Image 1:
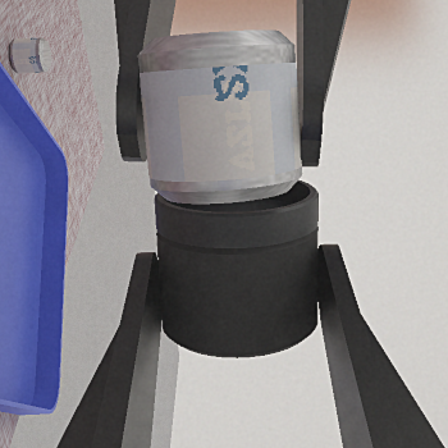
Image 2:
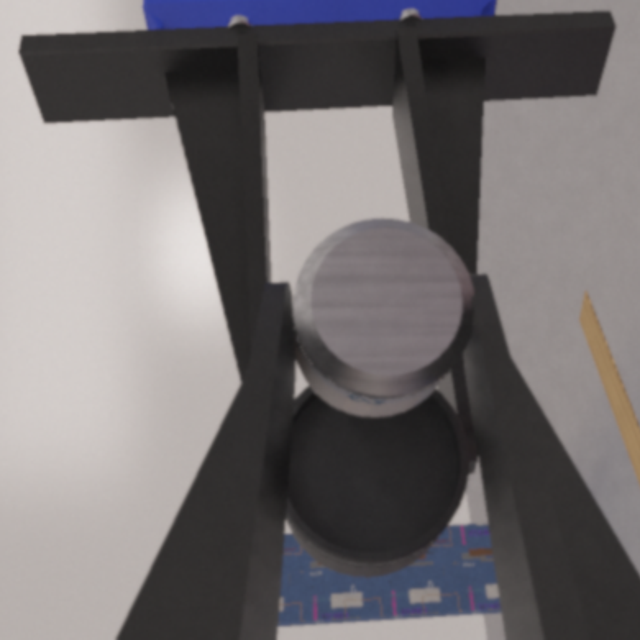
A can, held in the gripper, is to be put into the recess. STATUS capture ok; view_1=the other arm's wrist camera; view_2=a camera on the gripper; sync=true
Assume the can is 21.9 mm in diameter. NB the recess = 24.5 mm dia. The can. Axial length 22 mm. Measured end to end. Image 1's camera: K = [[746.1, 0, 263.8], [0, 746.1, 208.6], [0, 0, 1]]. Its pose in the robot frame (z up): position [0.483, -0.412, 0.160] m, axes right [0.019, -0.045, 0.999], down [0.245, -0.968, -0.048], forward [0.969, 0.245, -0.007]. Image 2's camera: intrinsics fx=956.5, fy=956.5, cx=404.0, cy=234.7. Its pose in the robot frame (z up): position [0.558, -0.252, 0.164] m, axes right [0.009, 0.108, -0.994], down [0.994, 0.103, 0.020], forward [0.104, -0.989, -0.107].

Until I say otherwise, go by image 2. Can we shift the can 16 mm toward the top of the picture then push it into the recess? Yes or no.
No. That move goes the wrong way. Tilt the can's rear end 3° to the left and 5° toward the top of the picture, pivoting on its leading end. Move the can 16 mm toward the bottom of the picture. Then guide it straight in.
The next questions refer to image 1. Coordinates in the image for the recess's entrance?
(236, 191)
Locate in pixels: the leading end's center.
(227, 192)
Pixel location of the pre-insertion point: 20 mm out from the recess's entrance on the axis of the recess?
(233, 69)
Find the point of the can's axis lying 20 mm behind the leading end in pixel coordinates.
(216, 51)
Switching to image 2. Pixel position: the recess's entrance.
(371, 458)
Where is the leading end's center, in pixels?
(371, 340)
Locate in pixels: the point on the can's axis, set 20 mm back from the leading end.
(385, 304)
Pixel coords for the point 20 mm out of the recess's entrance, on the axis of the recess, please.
(375, 425)
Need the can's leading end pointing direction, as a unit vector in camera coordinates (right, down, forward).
[-0.11, 0.32, 0.94]
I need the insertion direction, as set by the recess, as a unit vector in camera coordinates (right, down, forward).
[-0.06, 0.41, 0.91]
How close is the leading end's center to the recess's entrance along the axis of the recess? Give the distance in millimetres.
4 mm
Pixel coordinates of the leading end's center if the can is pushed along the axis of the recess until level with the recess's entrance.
(371, 348)
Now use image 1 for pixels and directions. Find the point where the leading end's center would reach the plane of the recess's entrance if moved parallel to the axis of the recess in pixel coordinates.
(228, 218)
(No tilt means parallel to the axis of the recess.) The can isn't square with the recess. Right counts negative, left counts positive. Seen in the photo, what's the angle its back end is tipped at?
3°
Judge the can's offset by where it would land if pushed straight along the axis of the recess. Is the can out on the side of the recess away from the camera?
No
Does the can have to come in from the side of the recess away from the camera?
No
